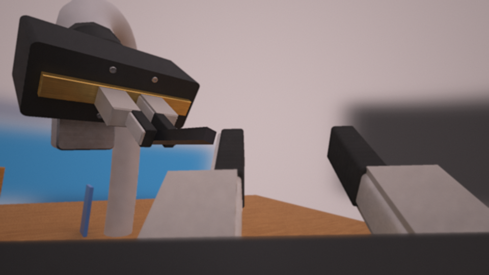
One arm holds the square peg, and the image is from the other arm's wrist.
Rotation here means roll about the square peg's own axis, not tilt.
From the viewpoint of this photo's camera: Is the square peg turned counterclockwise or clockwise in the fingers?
Clockwise

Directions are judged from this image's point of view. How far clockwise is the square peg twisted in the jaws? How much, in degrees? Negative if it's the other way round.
18

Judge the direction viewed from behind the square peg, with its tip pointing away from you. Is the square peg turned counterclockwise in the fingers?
Yes
